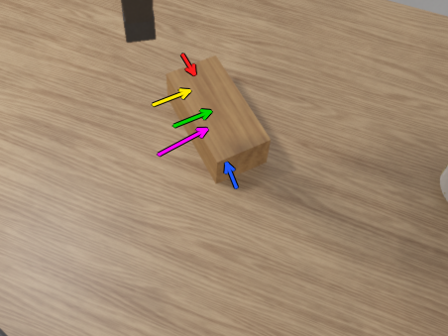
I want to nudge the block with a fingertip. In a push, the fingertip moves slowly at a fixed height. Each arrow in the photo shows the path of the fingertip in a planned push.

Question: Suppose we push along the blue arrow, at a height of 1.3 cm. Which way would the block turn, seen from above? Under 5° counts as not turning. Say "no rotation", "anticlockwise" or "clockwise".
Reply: no rotation
